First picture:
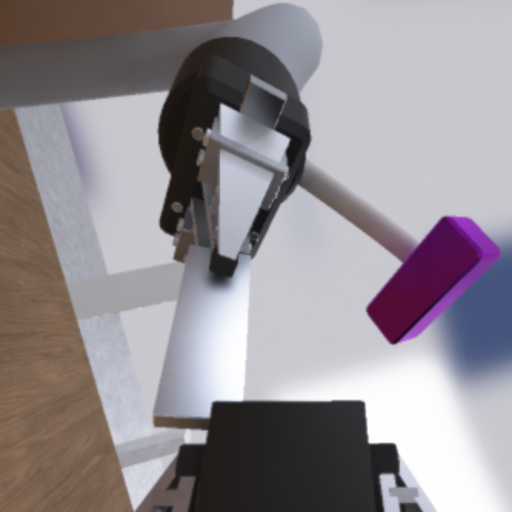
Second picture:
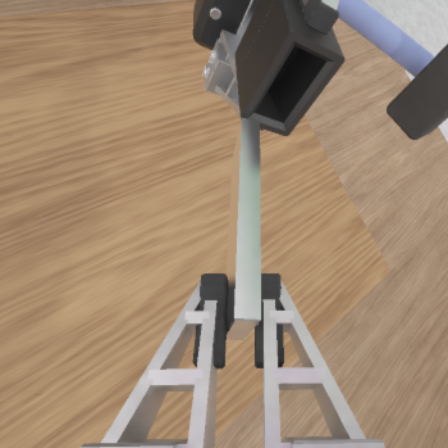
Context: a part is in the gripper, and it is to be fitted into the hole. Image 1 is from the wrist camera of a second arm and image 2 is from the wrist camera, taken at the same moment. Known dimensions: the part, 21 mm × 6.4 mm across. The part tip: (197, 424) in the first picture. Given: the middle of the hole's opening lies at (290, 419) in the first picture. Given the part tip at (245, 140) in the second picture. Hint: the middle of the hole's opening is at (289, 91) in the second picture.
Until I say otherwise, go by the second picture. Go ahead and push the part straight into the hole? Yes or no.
No. Tilt the part's back end 5° right, pivoting on its tip. Twist it 15° clockwise, as seen from its back end. Shift the part 17.4 mm right and 16.7 mm closer to the camera. Then guide it straight in.
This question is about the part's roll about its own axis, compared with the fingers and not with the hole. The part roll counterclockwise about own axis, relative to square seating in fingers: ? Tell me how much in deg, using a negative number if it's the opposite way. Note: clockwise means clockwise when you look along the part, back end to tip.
-12
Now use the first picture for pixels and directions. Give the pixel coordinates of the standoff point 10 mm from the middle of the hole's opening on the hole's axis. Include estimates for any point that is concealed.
(291, 384)
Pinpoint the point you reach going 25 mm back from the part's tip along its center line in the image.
(207, 348)
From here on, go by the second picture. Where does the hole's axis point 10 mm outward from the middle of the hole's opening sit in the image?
(293, 112)
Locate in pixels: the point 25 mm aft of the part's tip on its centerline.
(243, 196)
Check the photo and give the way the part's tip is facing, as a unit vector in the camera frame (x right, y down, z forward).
[-0.01, -0.84, 0.54]
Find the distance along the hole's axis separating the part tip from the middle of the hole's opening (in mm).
1.1
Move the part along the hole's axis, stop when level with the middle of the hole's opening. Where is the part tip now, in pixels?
(245, 137)
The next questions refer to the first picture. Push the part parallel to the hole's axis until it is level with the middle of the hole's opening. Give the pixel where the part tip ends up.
(196, 428)
